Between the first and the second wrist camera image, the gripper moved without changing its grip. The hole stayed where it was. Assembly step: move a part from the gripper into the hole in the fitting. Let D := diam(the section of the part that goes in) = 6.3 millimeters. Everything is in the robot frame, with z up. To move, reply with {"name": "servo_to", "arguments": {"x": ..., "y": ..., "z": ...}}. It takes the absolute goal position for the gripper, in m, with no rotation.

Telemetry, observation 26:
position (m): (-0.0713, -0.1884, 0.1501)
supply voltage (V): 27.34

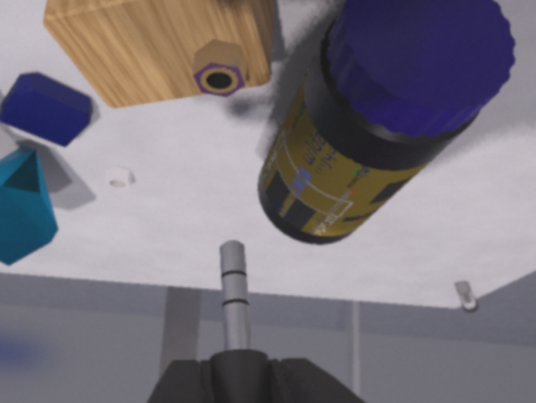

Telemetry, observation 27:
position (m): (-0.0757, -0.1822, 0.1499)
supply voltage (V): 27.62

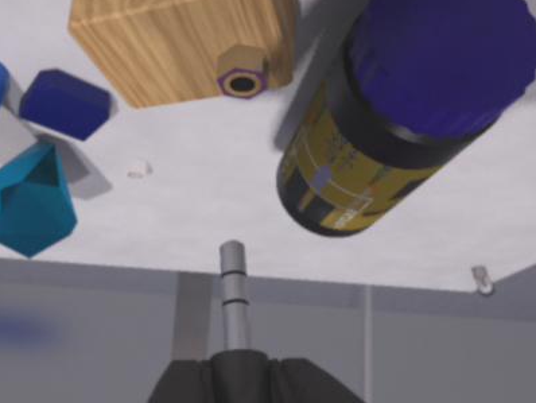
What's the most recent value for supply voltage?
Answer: 27.62 V

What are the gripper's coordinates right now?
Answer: (-0.0757, -0.1822, 0.1499)

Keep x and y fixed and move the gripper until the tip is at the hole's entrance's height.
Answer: {"name": "servo_to", "arguments": {"x": -0.0757, "y": -0.1822, "z": 0.1051}}

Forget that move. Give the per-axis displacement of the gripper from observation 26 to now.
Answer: (-0.0044, 0.0062, -0.0002)
